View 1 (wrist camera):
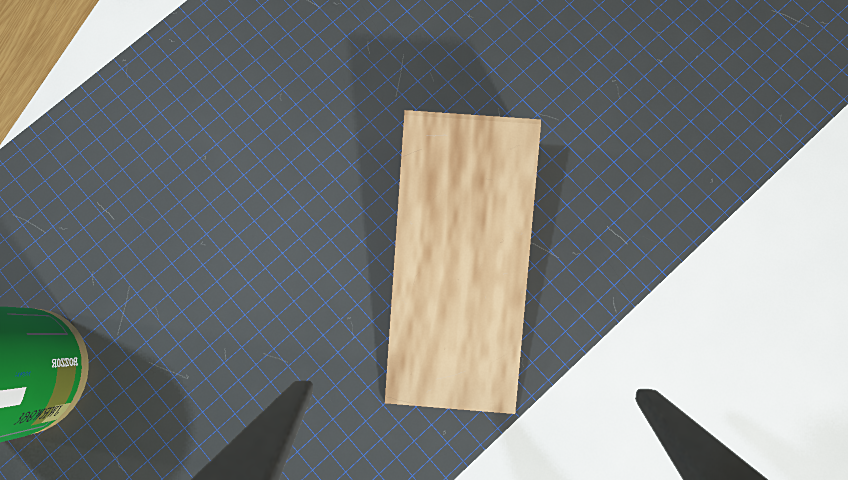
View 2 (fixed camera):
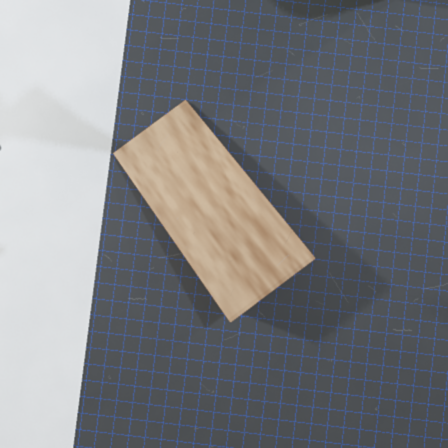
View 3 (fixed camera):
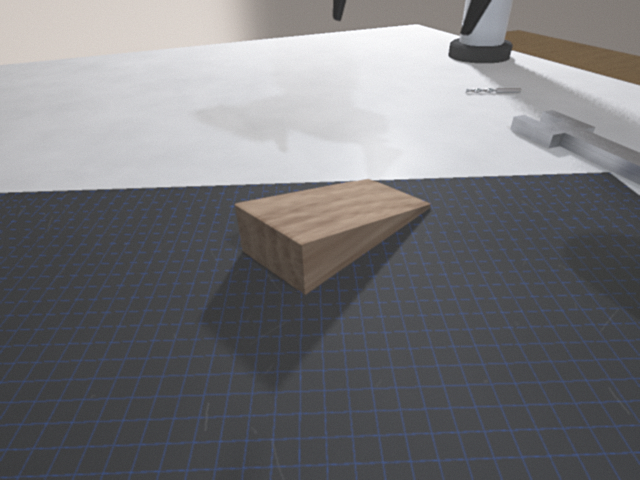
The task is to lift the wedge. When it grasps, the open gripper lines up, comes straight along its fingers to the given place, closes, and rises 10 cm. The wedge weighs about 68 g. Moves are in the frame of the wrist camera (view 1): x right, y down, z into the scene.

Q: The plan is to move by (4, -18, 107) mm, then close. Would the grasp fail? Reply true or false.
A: false

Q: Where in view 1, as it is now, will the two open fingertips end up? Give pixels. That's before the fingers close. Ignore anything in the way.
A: (371, 279) and (551, 283)

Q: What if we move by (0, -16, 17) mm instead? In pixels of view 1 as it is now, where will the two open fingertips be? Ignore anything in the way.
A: (325, 309) and (611, 315)

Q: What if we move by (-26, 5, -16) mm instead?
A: (175, 433) and (538, 442)

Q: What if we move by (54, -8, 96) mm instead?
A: (492, 307) and (681, 311)

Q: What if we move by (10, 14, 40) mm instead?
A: (369, 398) and (618, 404)

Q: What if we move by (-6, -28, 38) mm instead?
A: (318, 263) and (570, 268)

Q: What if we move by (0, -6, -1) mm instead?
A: (311, 363) and (637, 370)

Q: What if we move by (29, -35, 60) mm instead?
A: (432, 240) and (656, 245)

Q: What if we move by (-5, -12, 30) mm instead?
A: (316, 318) and (581, 324)
